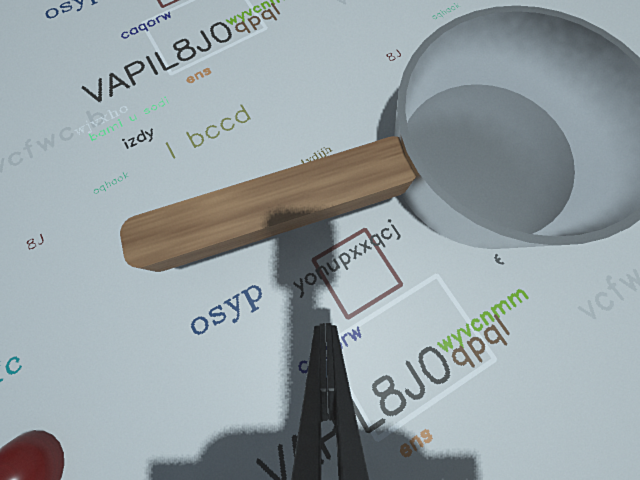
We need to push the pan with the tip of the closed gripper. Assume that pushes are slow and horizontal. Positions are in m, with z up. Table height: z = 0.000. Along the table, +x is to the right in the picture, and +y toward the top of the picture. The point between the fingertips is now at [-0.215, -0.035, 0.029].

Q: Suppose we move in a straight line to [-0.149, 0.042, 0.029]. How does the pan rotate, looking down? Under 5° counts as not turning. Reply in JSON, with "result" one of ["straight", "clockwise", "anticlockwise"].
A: {"result": "straight"}
